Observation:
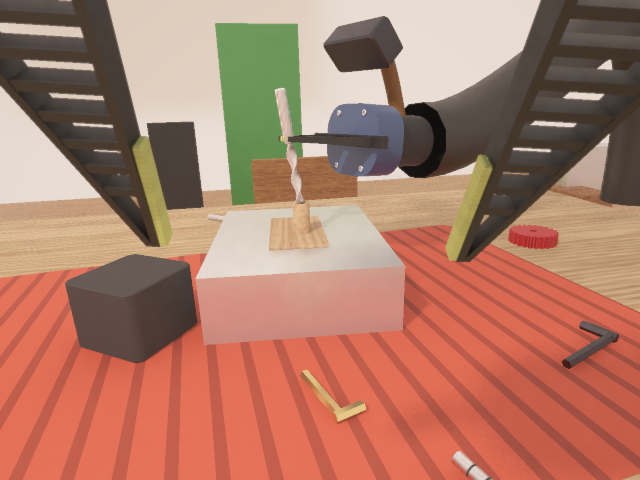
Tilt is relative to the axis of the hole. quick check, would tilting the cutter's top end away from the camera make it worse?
no
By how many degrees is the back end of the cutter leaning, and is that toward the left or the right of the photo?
7°, toward the left.
